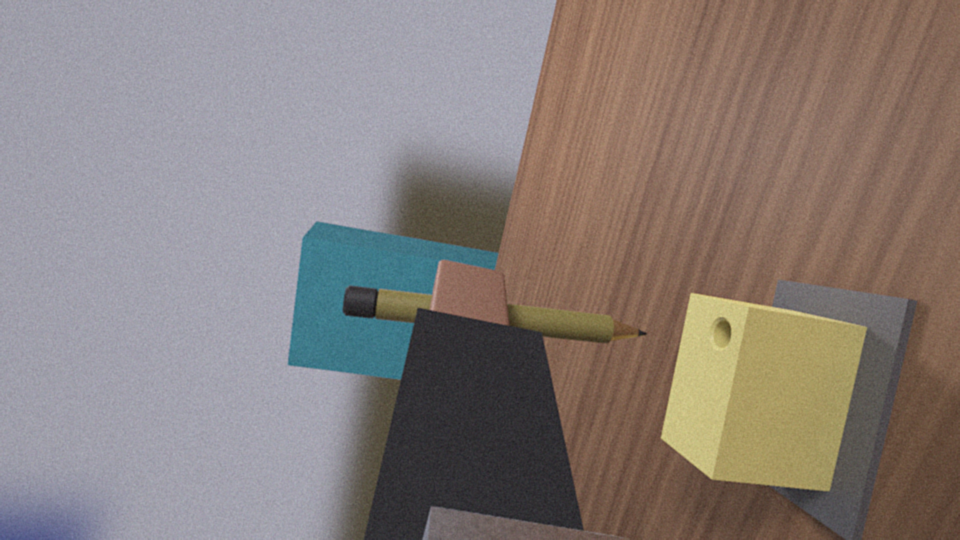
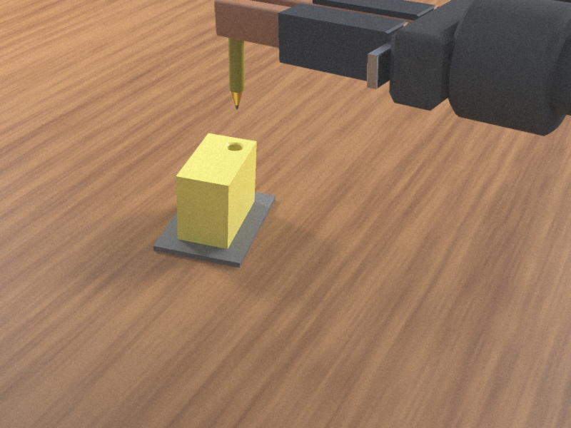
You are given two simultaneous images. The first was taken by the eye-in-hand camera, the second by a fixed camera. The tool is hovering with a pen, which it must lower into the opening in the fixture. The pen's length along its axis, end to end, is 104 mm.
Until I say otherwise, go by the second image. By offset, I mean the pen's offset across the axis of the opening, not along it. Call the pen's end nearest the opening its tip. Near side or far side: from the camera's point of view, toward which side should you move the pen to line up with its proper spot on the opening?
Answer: Far side
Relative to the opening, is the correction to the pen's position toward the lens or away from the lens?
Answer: Away from the lens
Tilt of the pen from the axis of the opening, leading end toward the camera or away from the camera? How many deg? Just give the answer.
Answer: Away, 2.0°
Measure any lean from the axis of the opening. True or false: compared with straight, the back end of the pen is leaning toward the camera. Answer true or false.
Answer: true
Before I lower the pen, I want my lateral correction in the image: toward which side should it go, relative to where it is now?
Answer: The left.
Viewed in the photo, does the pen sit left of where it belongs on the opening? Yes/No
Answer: No
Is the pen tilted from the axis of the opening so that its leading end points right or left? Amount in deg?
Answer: Right, 1.6°
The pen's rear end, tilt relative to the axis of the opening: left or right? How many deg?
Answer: Left, 1.6°
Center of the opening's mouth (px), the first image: (720, 333)
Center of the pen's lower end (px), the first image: (646, 333)
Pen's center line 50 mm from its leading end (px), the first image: (508, 318)
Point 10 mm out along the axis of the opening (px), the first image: (695, 329)
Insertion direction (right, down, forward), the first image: [0.97, 0.16, 0.18]
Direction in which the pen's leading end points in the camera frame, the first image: [0.98, 0.12, 0.16]
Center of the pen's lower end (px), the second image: (237, 109)
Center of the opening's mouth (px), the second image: (234, 146)
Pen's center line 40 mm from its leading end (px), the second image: (236, 51)
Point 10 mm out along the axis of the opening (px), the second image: (235, 133)
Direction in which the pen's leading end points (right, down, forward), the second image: [-0.03, 0.82, 0.58]
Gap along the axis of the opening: 29.9 mm
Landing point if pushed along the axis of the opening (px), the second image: (236, 149)
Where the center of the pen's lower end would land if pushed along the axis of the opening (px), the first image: (721, 345)
